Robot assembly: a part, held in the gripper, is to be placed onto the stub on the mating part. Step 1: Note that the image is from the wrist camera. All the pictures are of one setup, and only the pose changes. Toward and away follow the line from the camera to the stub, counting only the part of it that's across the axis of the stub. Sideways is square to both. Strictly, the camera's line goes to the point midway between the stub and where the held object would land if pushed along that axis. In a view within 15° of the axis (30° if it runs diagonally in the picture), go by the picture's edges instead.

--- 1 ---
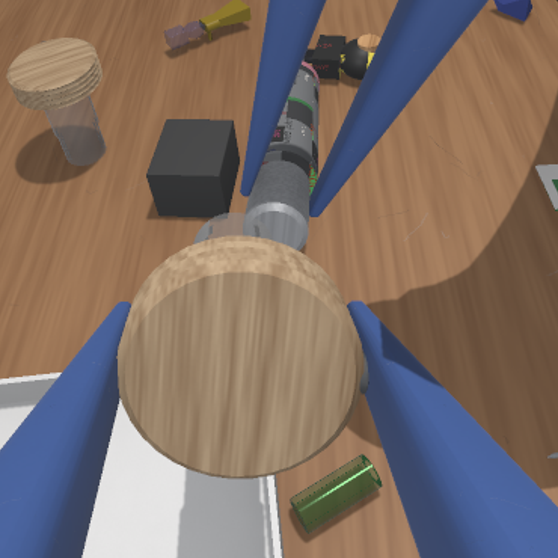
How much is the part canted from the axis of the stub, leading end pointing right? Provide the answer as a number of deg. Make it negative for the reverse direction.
-6
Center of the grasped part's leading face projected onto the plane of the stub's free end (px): (238, 230)

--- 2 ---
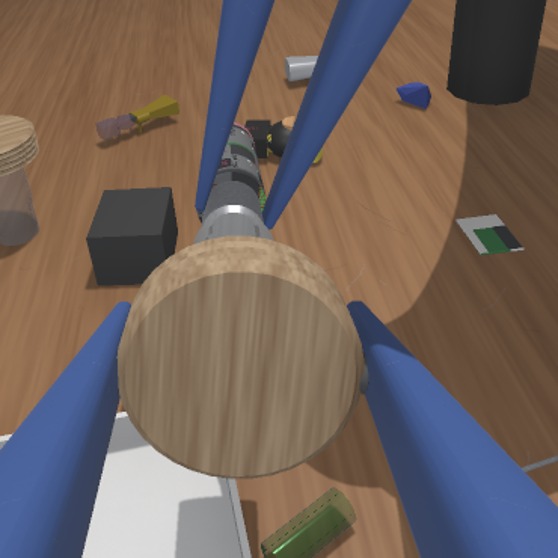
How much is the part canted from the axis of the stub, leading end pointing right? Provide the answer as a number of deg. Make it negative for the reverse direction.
0
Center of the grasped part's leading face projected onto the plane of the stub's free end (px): (233, 238)

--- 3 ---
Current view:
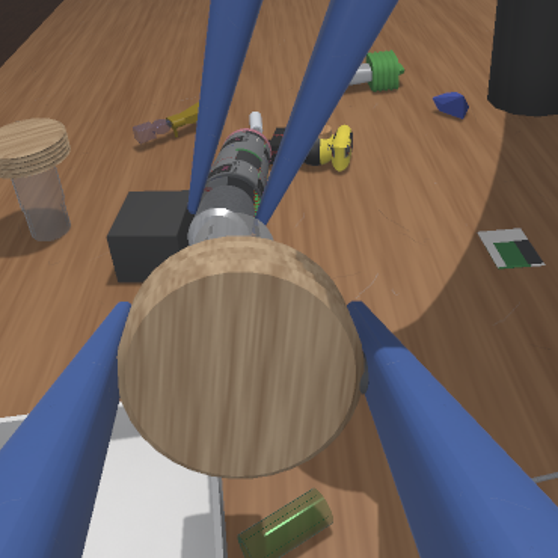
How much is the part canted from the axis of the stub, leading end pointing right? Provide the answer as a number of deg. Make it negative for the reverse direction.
-6
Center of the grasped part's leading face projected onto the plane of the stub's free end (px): (239, 230)

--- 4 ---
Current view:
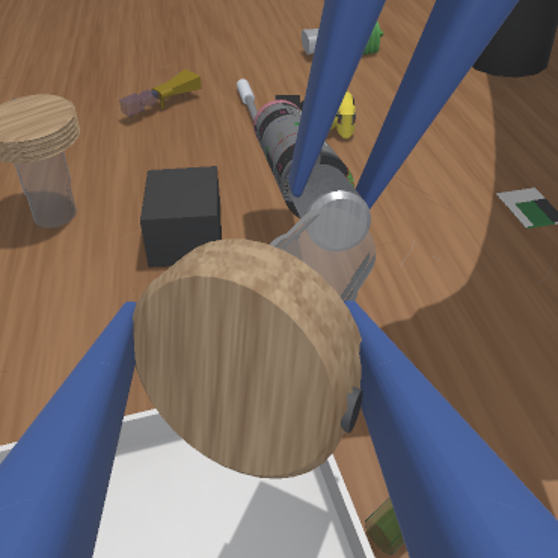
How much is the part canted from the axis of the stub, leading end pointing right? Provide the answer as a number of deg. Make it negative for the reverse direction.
28
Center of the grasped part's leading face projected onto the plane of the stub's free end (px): (322, 225)

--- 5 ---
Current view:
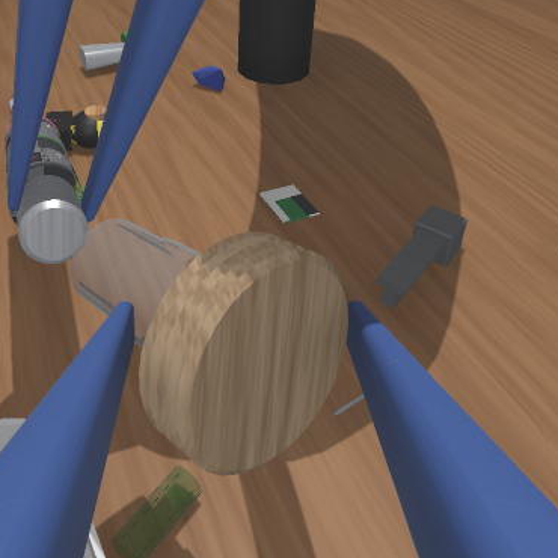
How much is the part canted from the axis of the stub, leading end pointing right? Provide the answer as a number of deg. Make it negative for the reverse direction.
-21
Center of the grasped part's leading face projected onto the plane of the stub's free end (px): (99, 237)
